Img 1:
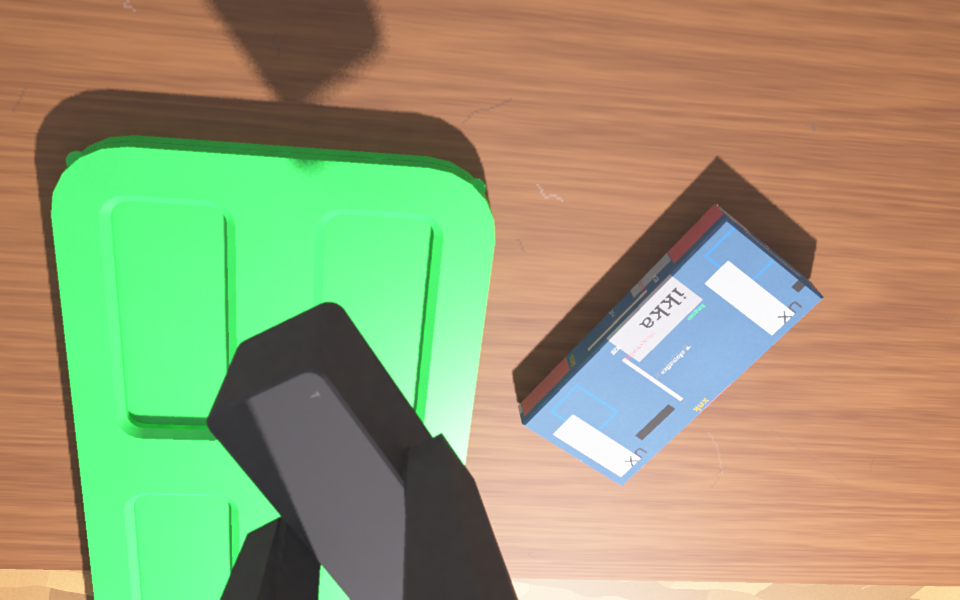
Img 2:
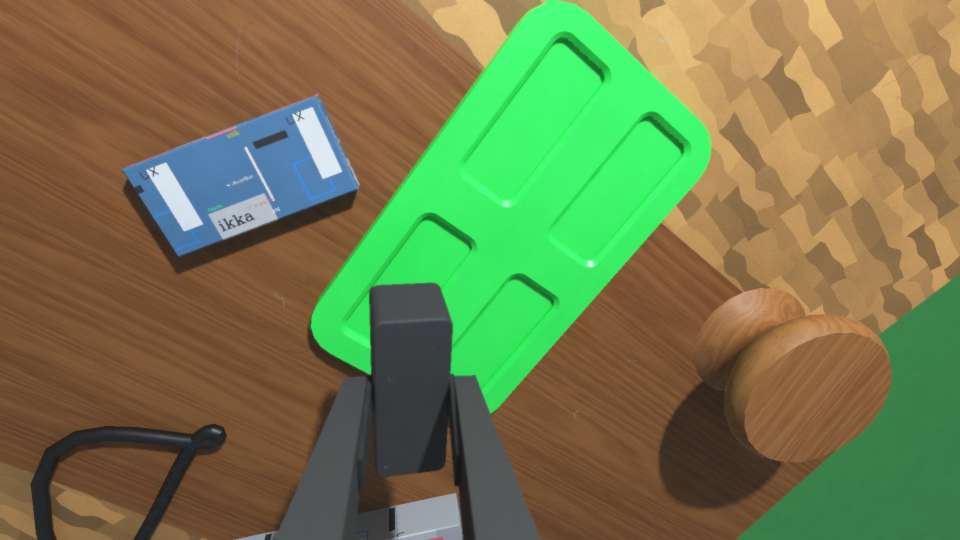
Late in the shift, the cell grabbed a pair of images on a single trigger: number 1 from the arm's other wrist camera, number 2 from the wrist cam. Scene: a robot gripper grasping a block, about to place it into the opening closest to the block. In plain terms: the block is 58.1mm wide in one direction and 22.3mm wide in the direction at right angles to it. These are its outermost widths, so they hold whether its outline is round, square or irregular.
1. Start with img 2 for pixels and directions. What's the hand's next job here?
Tilt the block's rear end 5 degrees to the left and 4 degrees nearer to the camera, pivoting on its leading end. Twist it 35 degrees clockwise, as seen from its rear end. Shift the block 0.2 cm to the right and 0.5 cm nearer to the camera. Then push it straight in.
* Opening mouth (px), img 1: [372, 336]
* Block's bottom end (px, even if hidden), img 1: [368, 437]
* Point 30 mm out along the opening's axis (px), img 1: [373, 413]
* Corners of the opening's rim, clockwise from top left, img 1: [325, 216], [436, 223], [414, 440], [316, 437]
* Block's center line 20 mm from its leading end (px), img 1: [355, 508]
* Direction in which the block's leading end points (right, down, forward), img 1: [0.00, -0.48, 0.88]
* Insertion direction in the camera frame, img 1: [-0.10, -0.49, 0.87]
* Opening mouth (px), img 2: [408, 288]
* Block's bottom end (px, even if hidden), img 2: [404, 360]
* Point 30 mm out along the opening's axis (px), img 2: [410, 323]
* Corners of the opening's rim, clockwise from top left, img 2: [427, 213], [476, 247], [390, 355], [341, 328]
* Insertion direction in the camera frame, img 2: [-0.14, -0.39, 0.91]
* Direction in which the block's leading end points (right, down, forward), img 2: [-0.22, -0.44, 0.87]
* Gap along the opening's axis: 4.5 cm
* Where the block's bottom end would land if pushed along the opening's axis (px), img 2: [402, 299]
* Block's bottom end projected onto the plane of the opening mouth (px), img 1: [368, 315]
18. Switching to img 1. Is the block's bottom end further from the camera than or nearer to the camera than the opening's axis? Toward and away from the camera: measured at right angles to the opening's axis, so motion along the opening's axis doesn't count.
Nearer
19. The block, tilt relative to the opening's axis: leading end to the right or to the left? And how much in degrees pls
Right, 6 degrees
